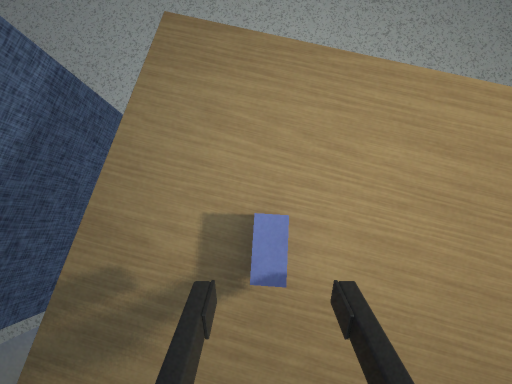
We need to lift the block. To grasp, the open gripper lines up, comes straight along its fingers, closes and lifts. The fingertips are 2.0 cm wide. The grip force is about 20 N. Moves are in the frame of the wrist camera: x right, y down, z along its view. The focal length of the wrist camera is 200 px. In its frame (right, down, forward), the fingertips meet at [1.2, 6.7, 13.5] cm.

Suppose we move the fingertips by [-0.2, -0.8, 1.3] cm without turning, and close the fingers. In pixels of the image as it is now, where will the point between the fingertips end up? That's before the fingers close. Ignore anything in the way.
[268, 272]

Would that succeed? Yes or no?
No

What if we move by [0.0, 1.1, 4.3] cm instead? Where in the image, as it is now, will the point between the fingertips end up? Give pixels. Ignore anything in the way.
[269, 279]

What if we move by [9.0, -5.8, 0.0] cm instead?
[407, 204]
